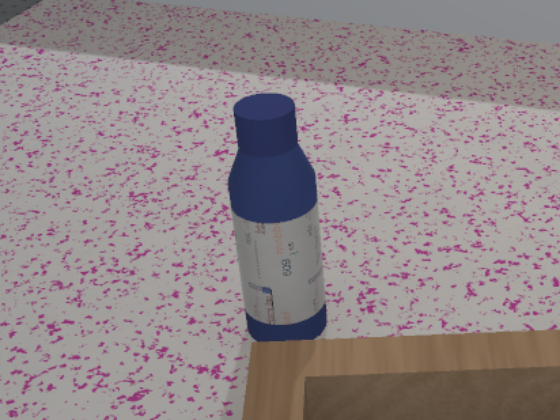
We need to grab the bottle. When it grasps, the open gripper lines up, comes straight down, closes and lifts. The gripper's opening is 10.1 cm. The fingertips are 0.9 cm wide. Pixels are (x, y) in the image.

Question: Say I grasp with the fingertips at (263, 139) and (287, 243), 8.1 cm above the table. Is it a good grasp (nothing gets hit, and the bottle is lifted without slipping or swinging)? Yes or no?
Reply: Yes
